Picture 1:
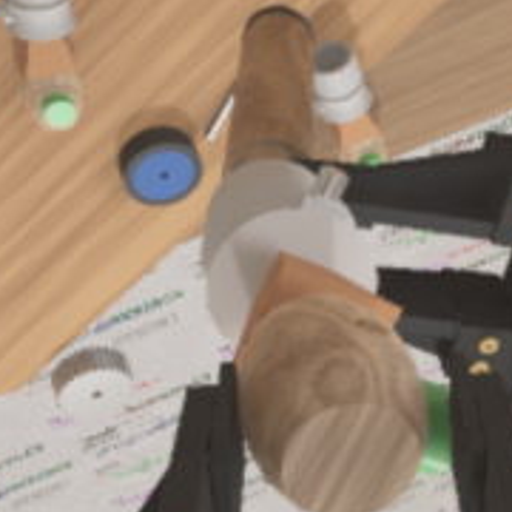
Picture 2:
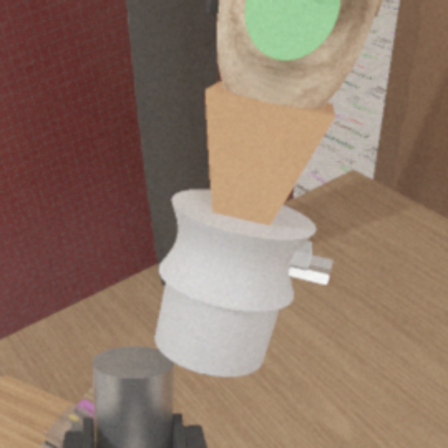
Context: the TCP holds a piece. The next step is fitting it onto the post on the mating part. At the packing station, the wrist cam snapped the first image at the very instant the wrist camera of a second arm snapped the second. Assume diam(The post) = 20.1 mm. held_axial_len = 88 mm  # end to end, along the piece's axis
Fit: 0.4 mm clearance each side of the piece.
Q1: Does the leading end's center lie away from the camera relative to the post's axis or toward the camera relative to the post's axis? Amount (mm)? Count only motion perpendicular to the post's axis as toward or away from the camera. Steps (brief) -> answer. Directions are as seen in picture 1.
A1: Picture 1: leading end at (269, 219), post at (260, 285)
Picture 2: leading end at (208, 347), post at (133, 361)
Let g be the gap along the axis, d the offset away from picture 1's camera, and s the offset to the right in picture 1
s ≈ 1.0 mm
In picture 1 it looks -13.9 mm out along the axis: 0.55 g + 0.84 d = -13.9
In picture 2 it looks 3.2 mm out along the axis: 0.92 g - 0.05 d - 0.39 s = 3.2
Solving: g = 2.9 mm, d = -18.4 mm
So: toward, 18.4 mm
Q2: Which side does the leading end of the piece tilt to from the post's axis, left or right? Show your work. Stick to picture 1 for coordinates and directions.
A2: Leading end at (269, 219)
50 mm back along its center line: (307, 331)
If it were straight, that would be at (260, 366)
The difference has a component of 43.9 px right
At about 5.95 px/mm, that's 43.9 / 5.95 = 7.4 mm
Its tail end leans asin(7.4 / 50) = 9° that way, so its leading end points left
So: left
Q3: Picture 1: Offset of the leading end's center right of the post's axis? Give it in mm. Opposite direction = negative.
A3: 1.0
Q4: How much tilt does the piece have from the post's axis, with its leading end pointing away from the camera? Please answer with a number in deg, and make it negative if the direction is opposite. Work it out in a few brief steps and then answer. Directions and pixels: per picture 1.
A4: Leading end at (269, 219)
50 mm back along its center line: (307, 331)
If it were straight, that would be at (260, 366)
The difference has a component of 33.8 px toward the camera
At about 4.76 px/mm, that's 33.8 / 4.76 = 7.1 mm
Its tail end leans asin(7.1 / 50) = 8° that way, so its leading end points away from the camera
So: 8
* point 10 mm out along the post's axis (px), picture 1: (258, 311)
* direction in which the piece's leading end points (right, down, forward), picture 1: [-0.21, -0.45, 0.87]
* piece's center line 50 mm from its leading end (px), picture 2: (264, 129)
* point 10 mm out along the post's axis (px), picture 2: (133, 322)
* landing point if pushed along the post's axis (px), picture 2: (208, 358)
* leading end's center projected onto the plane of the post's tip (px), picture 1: (270, 213)
